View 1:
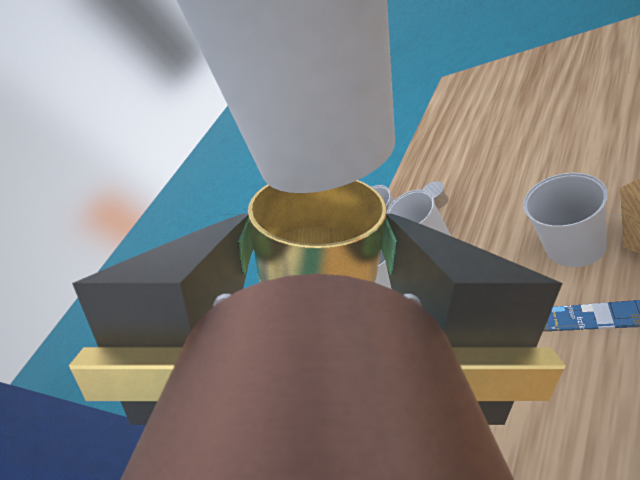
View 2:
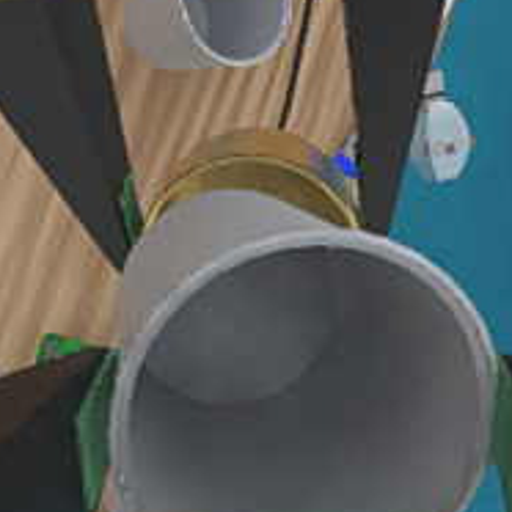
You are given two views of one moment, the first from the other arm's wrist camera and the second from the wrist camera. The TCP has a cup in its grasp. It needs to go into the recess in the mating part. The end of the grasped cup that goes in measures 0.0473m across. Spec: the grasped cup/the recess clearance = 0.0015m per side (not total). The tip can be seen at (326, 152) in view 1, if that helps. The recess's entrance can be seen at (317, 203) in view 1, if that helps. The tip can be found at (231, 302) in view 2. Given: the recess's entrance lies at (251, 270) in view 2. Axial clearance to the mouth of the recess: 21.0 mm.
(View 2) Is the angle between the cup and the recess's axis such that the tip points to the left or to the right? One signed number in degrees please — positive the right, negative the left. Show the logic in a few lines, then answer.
Tip at (231, 302)
50 mm back along its center line: (281, 380)
If it were straight, that would be at (207, 410)
The difference has a component of 66.1 px to the right
At about 6.11 px/mm, that's 66.1 / 6.11 = 10.8 mm
Its rear end leans asin(10.8 / 50) = 12° that way, so its tip points to the left
Answer: -12
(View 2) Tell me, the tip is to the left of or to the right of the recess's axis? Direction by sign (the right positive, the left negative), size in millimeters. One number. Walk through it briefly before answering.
Tip at (231, 302), recess at (251, 270)
Gap along the axis ≈ 21.0 mm
Pushed straight in, it lands at (238, 270)
Its miss has a component of 13.0 px to the left
Scale that way ≈ 4.33 px/mm
Offset = 13.0 / 4.33 = 3.0 mm
Answer: -3.0
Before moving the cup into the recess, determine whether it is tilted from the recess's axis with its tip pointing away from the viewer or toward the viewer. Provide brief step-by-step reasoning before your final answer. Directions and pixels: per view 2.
Tip at (231, 302)
50 mm back along its center line: (281, 380)
If it were straight, that would be at (207, 410)
The difference has a component of 38.6 px toward the viewer
At about 5.47 px/mm, that's 38.6 / 5.47 = 7.1 mm
Its rear end leans asin(7.1 / 50) = 8° that way, so its tip points away from the viewer
Answer: away
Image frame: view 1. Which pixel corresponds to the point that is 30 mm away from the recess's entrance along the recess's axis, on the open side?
(317, 126)
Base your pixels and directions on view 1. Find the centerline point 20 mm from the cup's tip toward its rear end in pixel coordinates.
(310, 95)
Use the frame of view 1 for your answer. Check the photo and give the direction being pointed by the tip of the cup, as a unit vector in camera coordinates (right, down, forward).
[0.25, 0.73, 0.64]
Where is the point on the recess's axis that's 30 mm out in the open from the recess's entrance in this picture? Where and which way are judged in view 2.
(243, 318)
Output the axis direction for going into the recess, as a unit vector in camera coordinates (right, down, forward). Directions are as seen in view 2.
[0.02, -0.46, 0.89]
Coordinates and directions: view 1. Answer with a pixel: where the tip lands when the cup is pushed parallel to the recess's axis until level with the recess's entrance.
(325, 204)
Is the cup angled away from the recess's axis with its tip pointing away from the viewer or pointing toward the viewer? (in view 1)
away
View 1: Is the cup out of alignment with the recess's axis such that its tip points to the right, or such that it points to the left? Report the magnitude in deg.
right, 15°
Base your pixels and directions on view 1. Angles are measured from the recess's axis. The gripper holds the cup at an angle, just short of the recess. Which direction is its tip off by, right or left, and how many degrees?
Right, 15 degrees
